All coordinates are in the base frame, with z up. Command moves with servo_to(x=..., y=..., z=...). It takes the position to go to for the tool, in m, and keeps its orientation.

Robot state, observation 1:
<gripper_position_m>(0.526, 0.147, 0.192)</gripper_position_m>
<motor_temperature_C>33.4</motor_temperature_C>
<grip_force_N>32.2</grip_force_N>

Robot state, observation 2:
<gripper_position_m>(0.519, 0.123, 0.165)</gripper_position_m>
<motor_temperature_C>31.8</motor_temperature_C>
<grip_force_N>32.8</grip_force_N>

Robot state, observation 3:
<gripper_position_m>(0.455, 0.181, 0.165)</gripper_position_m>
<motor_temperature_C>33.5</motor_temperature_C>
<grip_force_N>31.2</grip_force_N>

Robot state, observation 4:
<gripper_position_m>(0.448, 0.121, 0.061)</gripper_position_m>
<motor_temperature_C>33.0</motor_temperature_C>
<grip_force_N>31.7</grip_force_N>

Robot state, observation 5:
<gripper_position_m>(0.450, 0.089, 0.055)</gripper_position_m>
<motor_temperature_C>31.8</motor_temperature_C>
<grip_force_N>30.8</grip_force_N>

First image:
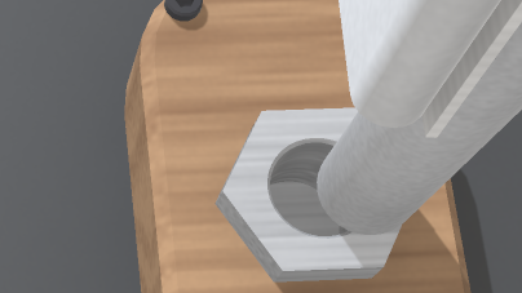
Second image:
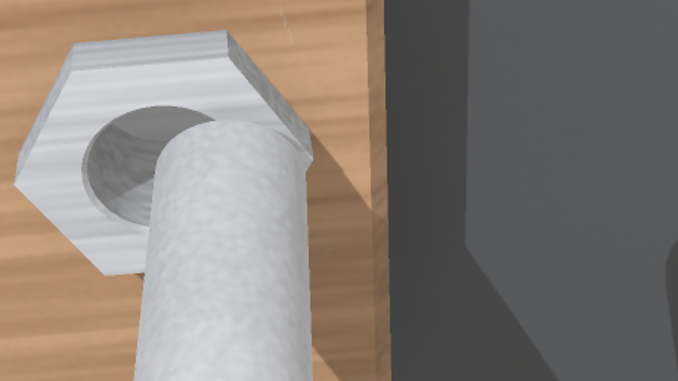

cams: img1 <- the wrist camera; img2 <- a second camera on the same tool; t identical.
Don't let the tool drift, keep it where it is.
servo_to(x=0.450, y=0.089, z=0.055)

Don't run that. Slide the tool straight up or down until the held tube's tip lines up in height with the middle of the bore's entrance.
servo_to(x=0.450, y=0.089, z=0.054)

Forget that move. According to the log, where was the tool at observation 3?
(0.455, 0.181, 0.165)

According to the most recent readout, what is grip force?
30.8 N
